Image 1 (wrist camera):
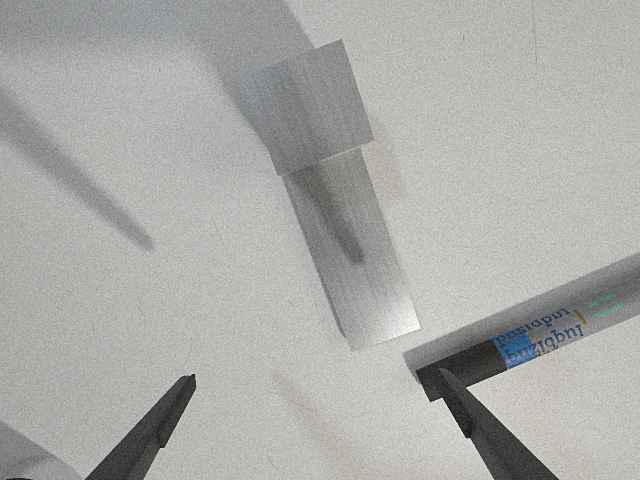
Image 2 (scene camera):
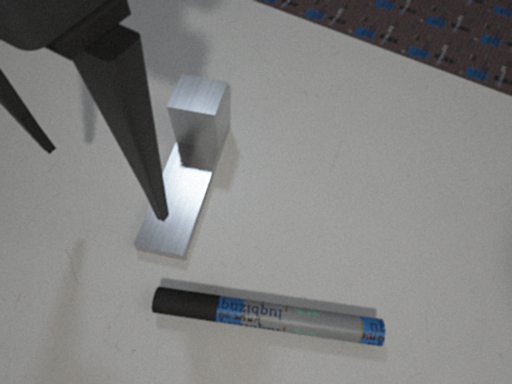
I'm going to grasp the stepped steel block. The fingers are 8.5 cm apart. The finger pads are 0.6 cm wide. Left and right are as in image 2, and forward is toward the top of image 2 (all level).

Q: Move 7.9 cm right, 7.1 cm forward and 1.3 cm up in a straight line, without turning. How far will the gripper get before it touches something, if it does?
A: All the way
